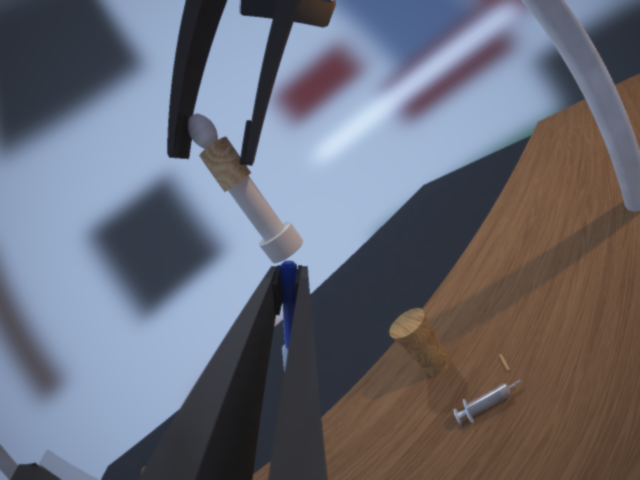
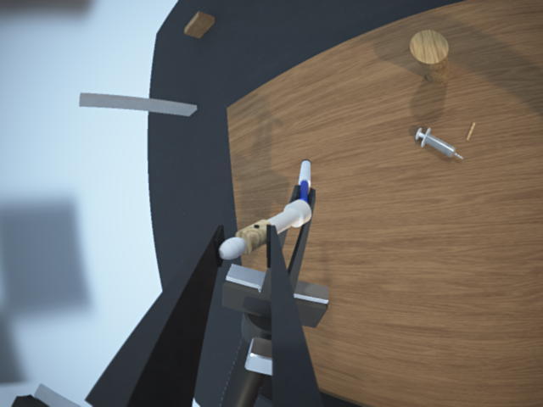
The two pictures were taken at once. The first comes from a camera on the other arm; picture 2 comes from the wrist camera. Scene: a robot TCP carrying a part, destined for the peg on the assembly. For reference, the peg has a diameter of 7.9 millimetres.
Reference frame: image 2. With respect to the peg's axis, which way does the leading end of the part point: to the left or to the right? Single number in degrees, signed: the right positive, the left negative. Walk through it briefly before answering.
Leading end at (301, 211)
50 mm back along its center line: (251, 238)
If it were straight, that would be at (297, 249)
The difference has a component of 48.7 px to the left
At about 1.79 px/mm, that's 48.7 / 1.79 = 27.2 mm
Its rear end leans asin(27.2 / 50) = 33° that way, so its leading end points to the right
Answer: 33
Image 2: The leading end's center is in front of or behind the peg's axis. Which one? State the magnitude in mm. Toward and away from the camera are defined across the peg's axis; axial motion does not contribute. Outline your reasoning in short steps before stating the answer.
Image 2: leading end at (301, 211), peg at (302, 204)
Image 1: leading end at (287, 251), peg at (288, 262)
Let g be the gap along the axis, d the offset away from image 2's camera, and s the offset to the right in image 2
s ≈ -0.2 mm
In image 2 it looks 5.0 mm out along the axis: 0.39 g + 0.92 d = 5.0
In image 1 it looks 5.0 mm out along the axis: 0.94 g - 0.34 d + 0.01 s = 5.0
Solving: g = 6.3 mm, d = 2.8 mm
Answer: 2.8 mm behind
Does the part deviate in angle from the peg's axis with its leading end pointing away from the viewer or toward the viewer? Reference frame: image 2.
Toward
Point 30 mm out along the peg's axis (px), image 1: (286, 197)
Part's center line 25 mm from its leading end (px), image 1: (254, 205)
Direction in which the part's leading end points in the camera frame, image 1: [0.53, 0.78, 0.33]
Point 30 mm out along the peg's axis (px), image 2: (301, 222)
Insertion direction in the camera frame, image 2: [0.16, -0.38, 0.91]
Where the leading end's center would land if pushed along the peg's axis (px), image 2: (302, 207)
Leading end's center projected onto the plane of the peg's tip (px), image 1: (288, 264)
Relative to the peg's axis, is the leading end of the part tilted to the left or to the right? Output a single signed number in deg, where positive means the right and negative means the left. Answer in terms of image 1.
33
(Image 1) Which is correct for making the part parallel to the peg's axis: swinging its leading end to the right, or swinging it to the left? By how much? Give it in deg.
33° left
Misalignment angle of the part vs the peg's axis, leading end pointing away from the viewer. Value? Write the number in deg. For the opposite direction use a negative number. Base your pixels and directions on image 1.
3
